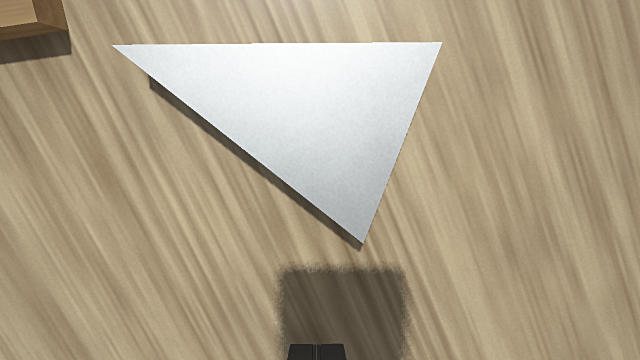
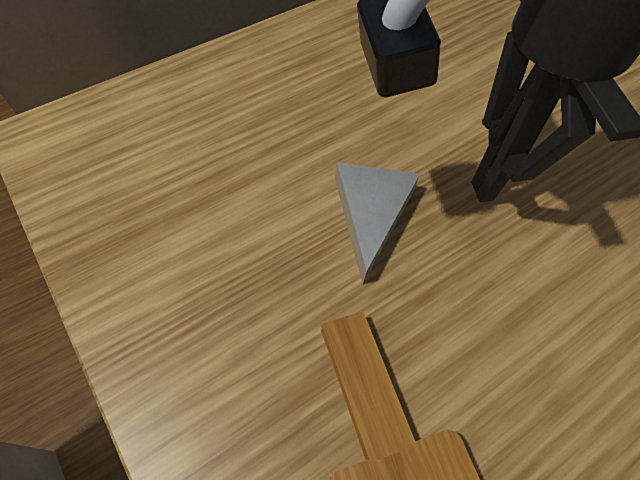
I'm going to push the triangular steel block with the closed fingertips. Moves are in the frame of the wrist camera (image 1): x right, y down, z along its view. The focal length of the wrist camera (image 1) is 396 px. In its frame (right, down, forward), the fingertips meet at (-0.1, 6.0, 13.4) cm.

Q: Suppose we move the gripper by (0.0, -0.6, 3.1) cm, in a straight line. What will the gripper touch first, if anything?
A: The table

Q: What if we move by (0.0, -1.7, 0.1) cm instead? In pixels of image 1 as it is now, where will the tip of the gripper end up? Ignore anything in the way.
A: (316, 306)
